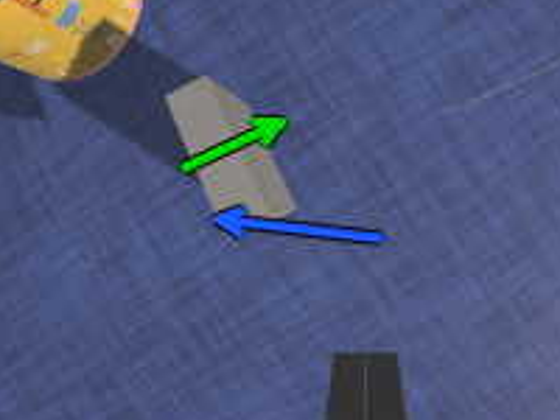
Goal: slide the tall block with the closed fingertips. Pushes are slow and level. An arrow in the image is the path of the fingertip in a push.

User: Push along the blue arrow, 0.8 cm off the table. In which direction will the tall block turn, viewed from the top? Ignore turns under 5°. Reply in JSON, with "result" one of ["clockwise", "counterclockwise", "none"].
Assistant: {"result": "clockwise"}
